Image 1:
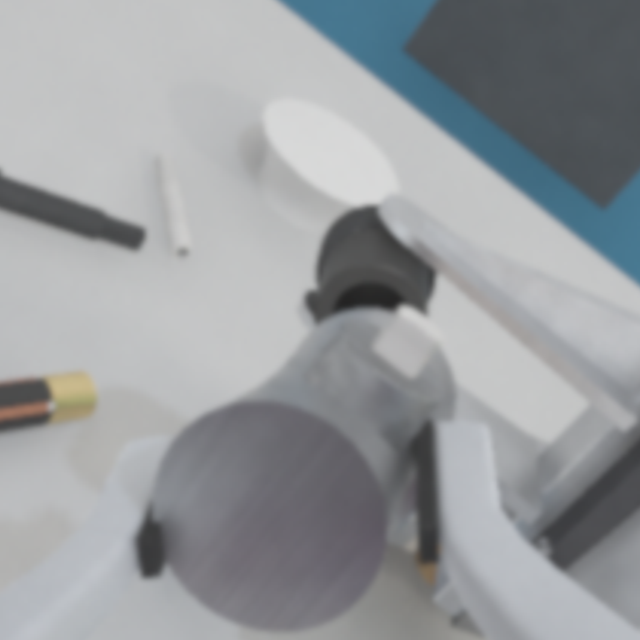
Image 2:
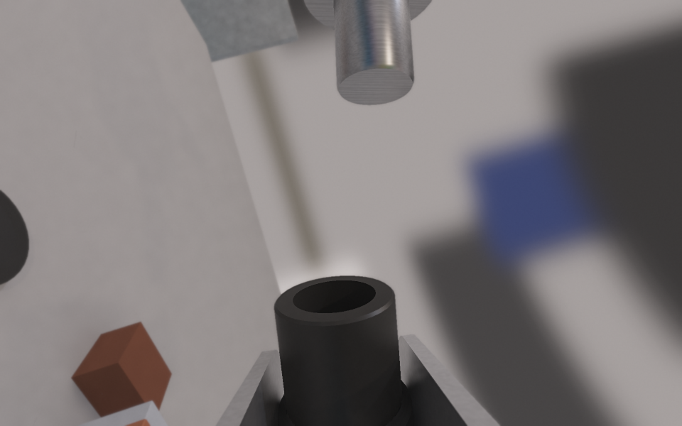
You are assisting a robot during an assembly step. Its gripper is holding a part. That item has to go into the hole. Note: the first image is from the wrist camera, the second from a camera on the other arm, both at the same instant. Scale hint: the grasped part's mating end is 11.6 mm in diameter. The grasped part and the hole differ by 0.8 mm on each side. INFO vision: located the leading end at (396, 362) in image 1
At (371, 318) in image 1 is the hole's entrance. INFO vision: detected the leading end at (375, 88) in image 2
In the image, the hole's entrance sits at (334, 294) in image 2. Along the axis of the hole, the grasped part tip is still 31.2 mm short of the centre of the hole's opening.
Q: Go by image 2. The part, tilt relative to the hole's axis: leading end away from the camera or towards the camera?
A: Towards
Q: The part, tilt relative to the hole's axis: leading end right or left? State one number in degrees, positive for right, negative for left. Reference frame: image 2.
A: -2
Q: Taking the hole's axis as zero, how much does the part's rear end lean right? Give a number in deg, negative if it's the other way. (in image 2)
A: 2
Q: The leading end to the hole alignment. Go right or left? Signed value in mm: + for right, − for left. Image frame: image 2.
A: -9.0
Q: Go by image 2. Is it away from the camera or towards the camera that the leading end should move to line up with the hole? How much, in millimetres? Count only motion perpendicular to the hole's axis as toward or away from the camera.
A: Towards, 1.6 mm
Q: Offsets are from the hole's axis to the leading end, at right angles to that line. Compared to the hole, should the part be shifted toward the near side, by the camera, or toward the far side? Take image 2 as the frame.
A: Toward the near side, 1.6 mm.
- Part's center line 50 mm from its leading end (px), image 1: (291, 490)
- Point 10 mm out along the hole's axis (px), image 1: (368, 344)
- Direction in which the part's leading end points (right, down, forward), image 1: [0.17, -0.20, 0.97]
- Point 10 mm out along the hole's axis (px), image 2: (328, 233)
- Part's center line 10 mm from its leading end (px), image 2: (372, 27)
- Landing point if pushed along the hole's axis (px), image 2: (389, 287)
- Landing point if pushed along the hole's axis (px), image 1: (401, 276)
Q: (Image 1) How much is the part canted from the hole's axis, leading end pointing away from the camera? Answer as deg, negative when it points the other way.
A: 12
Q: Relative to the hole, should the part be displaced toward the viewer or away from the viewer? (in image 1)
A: Away from the viewer
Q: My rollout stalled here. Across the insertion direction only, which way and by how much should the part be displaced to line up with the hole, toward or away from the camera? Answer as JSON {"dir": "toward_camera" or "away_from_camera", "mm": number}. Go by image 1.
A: {"dir": "away_from_camera", "mm": 8.0}
